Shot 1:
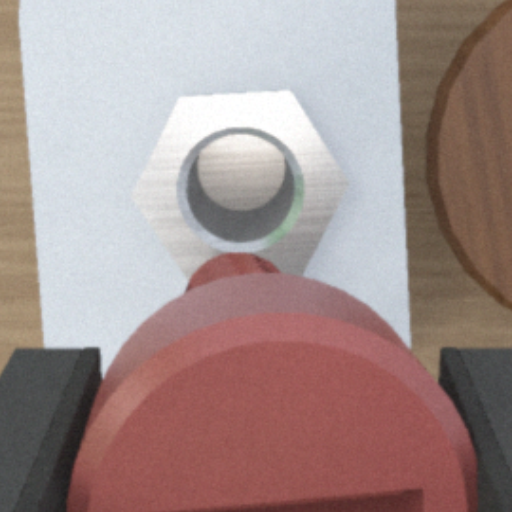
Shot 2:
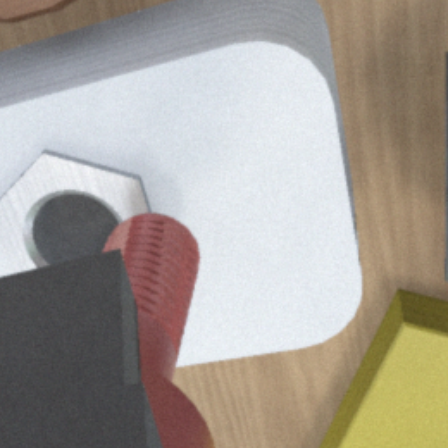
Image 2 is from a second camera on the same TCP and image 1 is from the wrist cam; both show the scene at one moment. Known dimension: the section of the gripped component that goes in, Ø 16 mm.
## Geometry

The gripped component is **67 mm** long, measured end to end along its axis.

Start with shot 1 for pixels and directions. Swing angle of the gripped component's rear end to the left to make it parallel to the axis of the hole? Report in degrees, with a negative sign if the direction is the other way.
3
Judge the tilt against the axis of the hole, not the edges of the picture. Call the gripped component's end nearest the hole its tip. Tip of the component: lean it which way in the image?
Right
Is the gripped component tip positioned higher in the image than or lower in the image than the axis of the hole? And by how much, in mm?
lower, 15.4 mm
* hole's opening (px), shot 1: x=240, y=189
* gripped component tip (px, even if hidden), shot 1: x=236, y=304
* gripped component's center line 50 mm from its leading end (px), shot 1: x=262, y=436
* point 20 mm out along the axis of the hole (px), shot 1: x=239, y=208
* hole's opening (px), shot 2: x=75, y=240
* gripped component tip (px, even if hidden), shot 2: x=153, y=255
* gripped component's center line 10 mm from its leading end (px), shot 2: x=143, y=284
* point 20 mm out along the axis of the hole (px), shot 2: x=49, y=301
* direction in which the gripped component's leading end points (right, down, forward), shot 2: [0.19, -0.58, 0.79]
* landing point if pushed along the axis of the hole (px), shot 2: x=160, y=230
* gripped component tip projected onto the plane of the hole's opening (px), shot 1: x=237, y=290
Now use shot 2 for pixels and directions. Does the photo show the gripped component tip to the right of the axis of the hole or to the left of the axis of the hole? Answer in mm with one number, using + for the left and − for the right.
-13.4
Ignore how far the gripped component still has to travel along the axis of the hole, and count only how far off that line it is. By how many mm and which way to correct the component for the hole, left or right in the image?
13.4 mm left
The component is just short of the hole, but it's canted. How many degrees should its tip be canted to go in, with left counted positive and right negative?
+2°
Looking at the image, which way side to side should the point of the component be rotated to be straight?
Left
